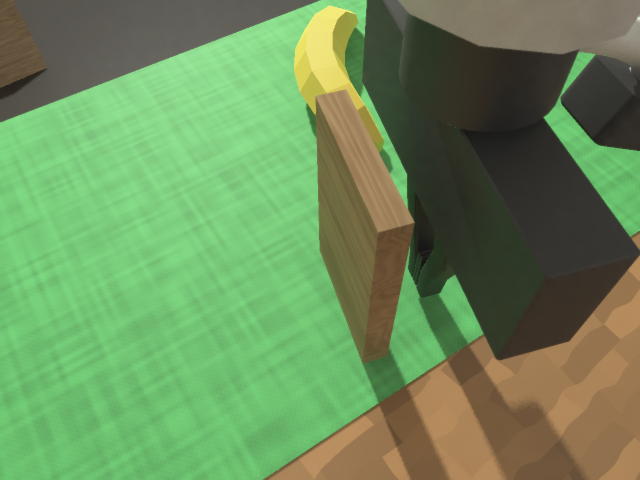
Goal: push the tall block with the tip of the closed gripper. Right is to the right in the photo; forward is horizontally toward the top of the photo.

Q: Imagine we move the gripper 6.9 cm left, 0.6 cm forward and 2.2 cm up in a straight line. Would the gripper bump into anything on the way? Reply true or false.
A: true
